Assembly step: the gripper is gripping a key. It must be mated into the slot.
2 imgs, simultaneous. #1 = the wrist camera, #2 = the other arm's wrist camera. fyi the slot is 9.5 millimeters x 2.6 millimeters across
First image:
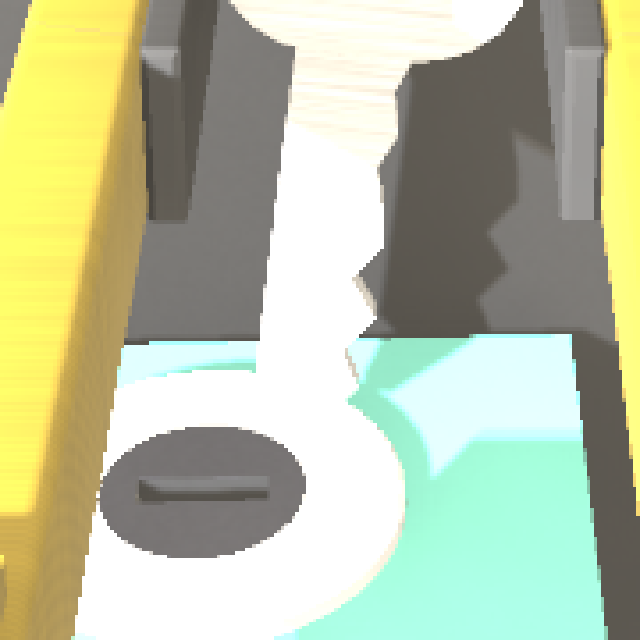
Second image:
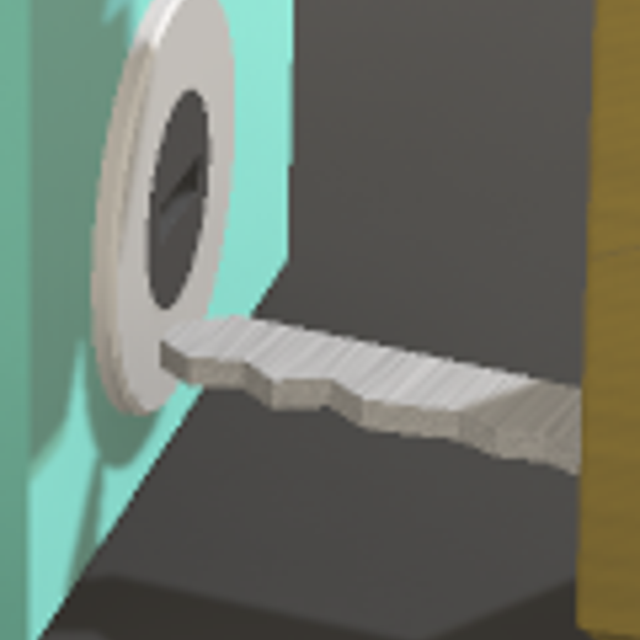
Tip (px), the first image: (310, 408)
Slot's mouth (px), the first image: (202, 489)
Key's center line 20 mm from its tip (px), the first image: (342, 176)
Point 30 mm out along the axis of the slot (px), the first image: (180, 126)
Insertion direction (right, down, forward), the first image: [0.02, 0.92, 0.39]
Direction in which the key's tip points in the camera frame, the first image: [-0.13, 0.92, 0.38]
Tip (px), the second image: (167, 345)
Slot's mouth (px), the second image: (178, 199)
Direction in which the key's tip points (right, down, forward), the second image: [-0.92, -0.20, 0.35]
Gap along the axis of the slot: 1.6 mm
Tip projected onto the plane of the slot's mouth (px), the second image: (144, 341)
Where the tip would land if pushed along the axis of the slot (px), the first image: (311, 426)

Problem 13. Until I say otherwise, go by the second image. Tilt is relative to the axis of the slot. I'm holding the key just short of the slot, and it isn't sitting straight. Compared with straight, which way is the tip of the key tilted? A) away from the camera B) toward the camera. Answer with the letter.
A

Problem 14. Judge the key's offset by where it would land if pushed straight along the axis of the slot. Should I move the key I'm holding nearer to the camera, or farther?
I should move it farther.

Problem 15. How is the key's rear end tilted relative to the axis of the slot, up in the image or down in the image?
Down

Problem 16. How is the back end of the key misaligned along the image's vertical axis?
Tilted down

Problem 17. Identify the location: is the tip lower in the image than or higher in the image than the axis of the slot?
Lower

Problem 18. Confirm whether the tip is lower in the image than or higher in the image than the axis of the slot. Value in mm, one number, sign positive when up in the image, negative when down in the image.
-9.6
